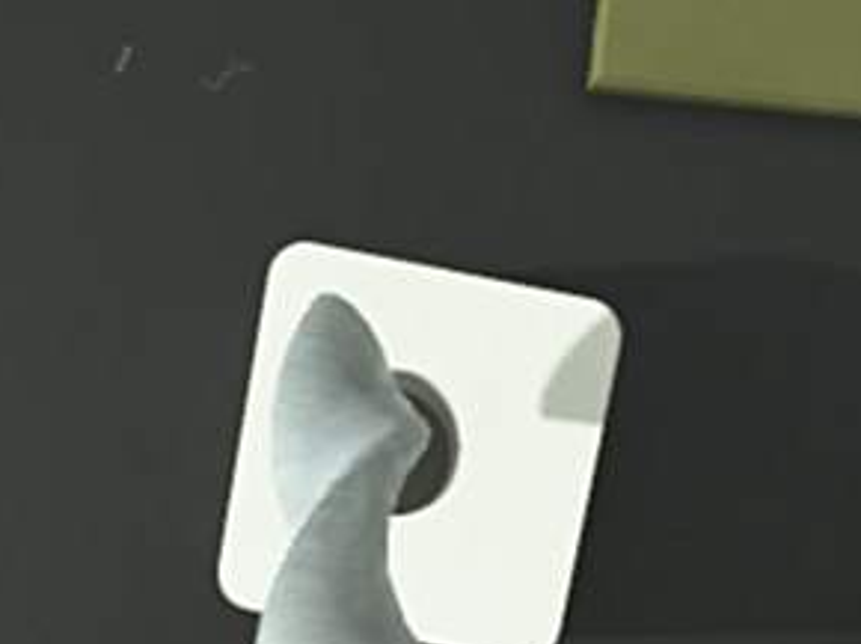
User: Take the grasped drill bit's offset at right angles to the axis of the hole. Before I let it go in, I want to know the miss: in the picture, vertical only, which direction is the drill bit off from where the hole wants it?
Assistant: Up

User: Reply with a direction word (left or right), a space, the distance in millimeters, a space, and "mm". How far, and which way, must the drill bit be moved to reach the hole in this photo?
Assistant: right 3.1 mm

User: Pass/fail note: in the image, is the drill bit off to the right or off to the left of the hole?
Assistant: Off to the left

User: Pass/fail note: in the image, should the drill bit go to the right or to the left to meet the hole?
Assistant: To the right

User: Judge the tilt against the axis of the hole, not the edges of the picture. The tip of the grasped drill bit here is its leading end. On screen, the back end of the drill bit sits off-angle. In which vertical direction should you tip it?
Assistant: Up

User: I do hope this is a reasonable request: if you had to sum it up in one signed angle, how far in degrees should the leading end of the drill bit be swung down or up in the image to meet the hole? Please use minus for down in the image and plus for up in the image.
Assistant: -33°
